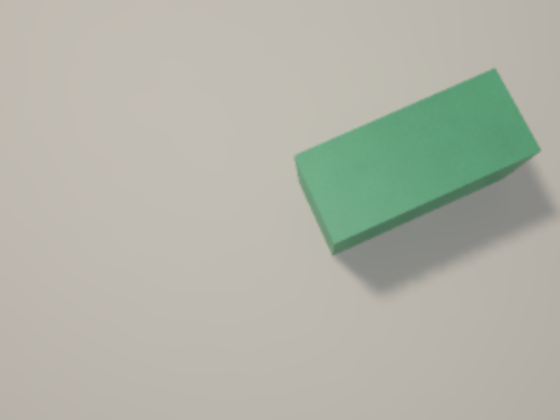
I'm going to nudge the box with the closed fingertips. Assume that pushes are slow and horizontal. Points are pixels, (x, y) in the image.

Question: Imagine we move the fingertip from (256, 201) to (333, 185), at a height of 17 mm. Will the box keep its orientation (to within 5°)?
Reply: Yes.
